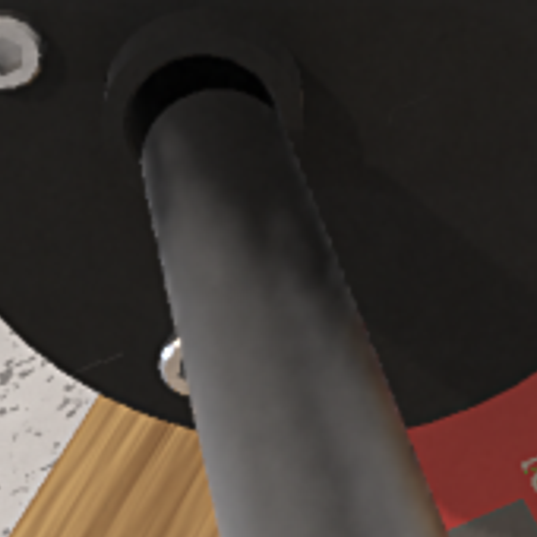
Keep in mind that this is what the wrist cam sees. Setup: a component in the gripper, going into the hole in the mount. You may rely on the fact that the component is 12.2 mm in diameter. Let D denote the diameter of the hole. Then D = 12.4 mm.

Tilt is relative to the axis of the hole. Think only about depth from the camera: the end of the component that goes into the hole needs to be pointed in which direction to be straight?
Toward the camera
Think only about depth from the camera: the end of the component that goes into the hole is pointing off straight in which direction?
Away from the camera
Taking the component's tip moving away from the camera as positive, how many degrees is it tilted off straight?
5.3°
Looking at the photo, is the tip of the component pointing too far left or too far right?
It's pointing too far left.
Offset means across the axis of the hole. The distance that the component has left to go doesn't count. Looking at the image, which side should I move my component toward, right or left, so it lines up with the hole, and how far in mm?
Left, 1 mm
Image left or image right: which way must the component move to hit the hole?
Image left
